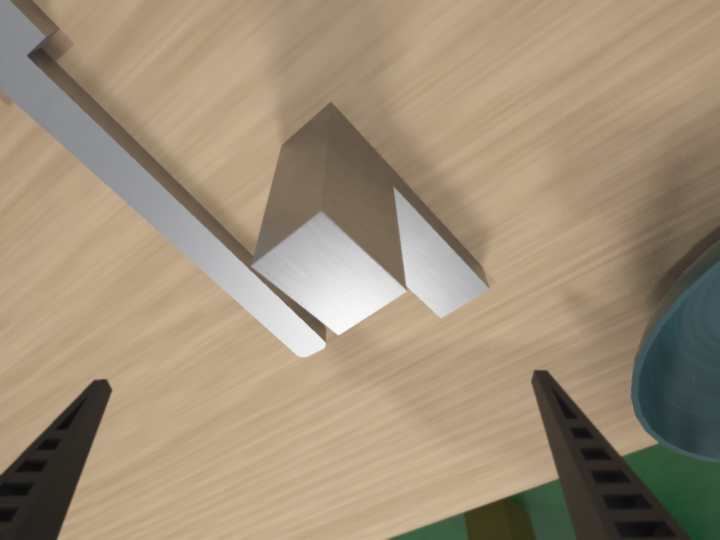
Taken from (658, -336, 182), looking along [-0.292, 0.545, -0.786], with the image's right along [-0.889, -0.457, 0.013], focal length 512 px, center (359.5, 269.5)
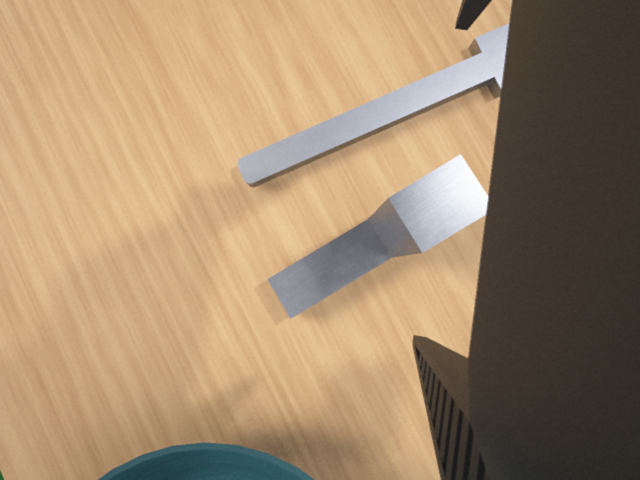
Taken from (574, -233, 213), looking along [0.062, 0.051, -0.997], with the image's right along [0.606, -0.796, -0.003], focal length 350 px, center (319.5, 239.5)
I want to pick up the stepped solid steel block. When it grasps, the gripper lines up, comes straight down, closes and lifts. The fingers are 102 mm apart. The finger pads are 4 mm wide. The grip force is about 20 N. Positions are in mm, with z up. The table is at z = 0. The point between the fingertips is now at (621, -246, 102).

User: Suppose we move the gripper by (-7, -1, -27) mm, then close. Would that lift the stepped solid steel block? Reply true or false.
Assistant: false

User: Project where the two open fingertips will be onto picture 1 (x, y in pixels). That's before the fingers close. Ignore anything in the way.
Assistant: (171, 314) and (528, 306)
